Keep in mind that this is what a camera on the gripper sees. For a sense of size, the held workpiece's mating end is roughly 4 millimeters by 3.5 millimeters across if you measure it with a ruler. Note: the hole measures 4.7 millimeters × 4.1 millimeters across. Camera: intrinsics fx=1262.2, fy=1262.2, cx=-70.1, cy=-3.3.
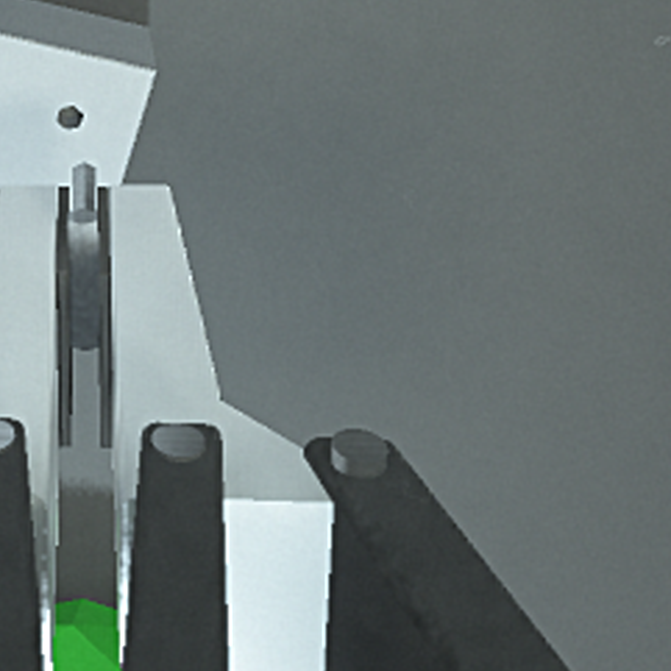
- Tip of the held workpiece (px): (84, 173)
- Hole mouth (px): (70, 117)
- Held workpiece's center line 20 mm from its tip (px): (84, 236)
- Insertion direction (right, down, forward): [0.09, -0.33, 0.94]
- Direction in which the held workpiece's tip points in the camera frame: [0.11, -0.31, 0.95]
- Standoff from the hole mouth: 18.8 mm
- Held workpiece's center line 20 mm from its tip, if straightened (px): (87, 240)
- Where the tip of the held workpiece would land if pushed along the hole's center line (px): (81, 120)

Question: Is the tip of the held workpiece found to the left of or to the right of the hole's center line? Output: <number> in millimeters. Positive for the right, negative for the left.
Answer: 1.9

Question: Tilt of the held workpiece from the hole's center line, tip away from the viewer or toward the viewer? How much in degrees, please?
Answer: Away, 1.7°

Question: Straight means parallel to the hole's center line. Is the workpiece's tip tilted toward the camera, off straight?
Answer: No.

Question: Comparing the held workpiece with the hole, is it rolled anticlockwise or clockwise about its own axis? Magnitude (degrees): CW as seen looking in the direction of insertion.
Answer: Unclear from this view: probably between 7.0° anticlockwise and 37.0° anticlockwise. A closer look or another angle would help.
